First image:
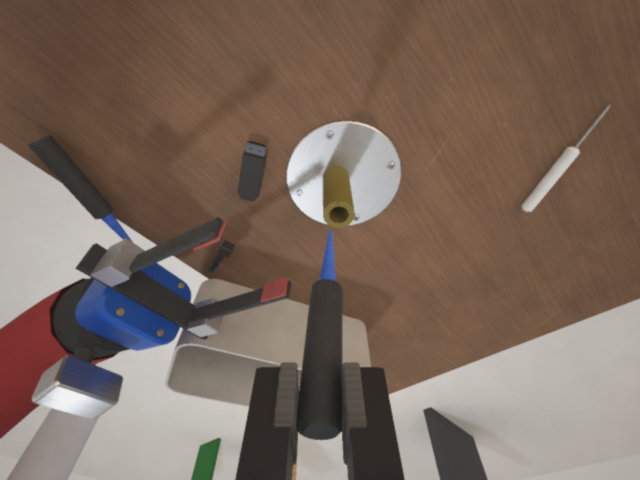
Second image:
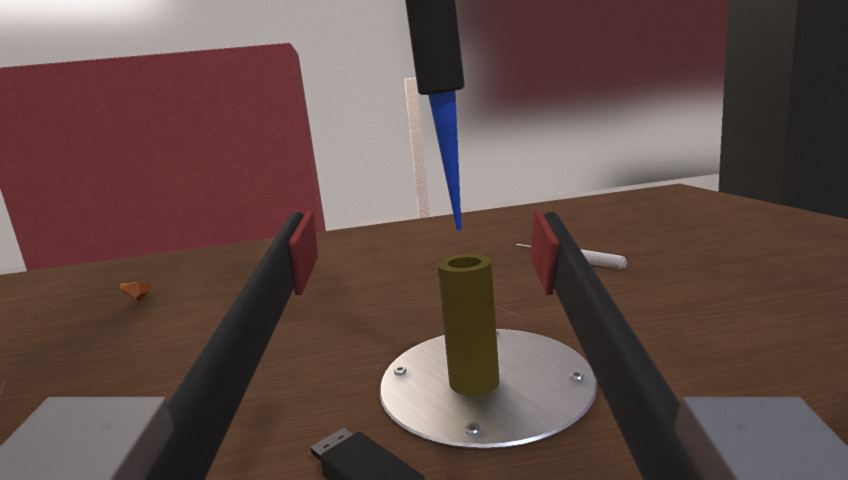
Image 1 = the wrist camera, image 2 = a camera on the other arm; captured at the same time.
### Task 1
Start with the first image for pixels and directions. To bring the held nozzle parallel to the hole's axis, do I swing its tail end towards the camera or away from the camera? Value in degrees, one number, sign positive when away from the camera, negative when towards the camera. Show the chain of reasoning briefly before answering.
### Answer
If it were straight, the held nozzle would be seen about 37° from end-on
It's seen about 36° from end-on
Its tail end leans 37 - 36 = 1° towards the camera, so its leading end points away from the camera
Answer: 1
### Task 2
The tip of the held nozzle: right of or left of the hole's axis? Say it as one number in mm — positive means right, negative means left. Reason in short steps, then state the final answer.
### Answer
Leading end at (330, 231), hole at (338, 215)
Gap along the axis ≈ 15.2 mm
Pushed straight in, it lands at (329, 217)
Its miss has a component of 9.1 px left
Scale that way ≈ 1.5 px/mm
Offset = 9.1 / 1.5 = 6.1 mm
Answer: -6.1
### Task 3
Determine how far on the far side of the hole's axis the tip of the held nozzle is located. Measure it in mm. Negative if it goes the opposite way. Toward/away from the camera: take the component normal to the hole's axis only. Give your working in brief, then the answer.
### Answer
The first image: leading end at (330, 231), hole at (338, 215)
The second image: leading end at (459, 229), hole at (464, 262)
Let g be the gap along the axis, d the offset away from the first image's camera, and s the offset to the right in the first image
s ≈ -6.1 mm
In the first image it looks 9.8 mm out along the axis: 0.56 g + 0.83 d + 0.02 s = 9.8
In the second image it looks 12.4 mm out along the axis: 0.95 g - 0.13 d + 0.28 s = 12.4
Solving: g = 15.1 mm, d = 1.8 mm
Answer: 1.8
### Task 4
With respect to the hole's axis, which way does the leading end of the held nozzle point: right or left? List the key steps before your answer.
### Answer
Leading end at (330, 231)
50 mm back along its center line: (326, 288)
If it were straight, that would be at (332, 289)
The difference has a component of 5.9 px left
At about 1.96 px/mm, that's 5.9 / 1.96 = 3.0 mm
Its tail end leans asin(3.0 / 50) = 3° that way, so its leading end points right
Answer: right
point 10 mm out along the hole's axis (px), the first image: (339, 223)
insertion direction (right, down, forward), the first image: [0.00, -0.62, 0.79]
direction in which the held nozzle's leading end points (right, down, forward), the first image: [0.06, -0.61, 0.79]
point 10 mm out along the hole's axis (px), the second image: (462, 238)
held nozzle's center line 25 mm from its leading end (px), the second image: (450, 163)
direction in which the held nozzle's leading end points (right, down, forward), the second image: [0.14, 0.94, 0.31]
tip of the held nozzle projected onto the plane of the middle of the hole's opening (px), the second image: (462, 267)
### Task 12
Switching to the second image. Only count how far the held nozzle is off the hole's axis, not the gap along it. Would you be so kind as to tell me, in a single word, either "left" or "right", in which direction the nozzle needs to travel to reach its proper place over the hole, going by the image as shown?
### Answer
right
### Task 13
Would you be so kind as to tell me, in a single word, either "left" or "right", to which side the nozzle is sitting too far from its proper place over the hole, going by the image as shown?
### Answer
left
